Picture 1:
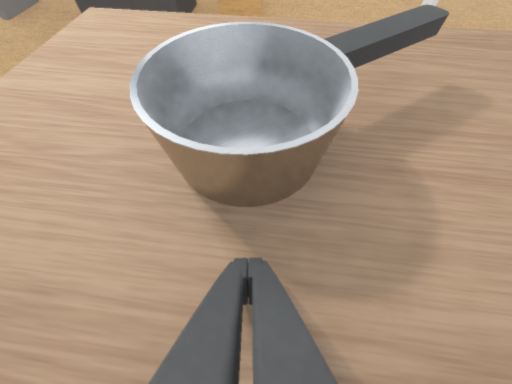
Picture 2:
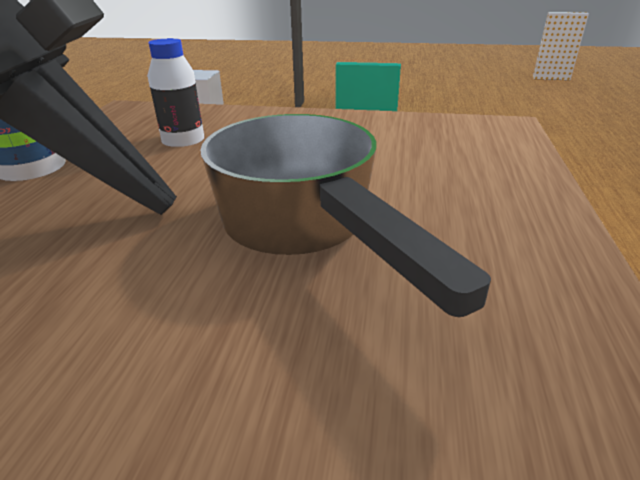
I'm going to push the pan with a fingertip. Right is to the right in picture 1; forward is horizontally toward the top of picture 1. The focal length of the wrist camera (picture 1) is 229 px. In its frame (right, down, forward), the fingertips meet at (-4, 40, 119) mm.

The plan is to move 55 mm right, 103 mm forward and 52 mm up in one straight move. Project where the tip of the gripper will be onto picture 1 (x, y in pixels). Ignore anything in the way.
(345, 62)

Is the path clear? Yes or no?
No
